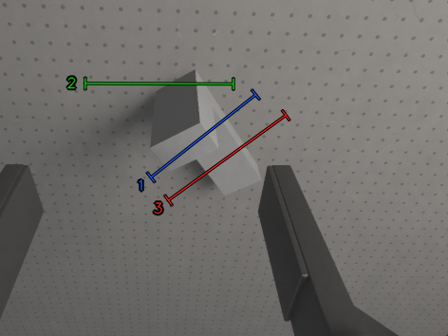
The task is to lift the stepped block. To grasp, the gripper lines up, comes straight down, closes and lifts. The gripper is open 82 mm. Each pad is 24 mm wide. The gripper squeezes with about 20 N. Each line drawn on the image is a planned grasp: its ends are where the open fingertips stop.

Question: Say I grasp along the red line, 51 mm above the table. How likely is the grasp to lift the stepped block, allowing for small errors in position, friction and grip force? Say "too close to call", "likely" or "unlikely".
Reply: unlikely
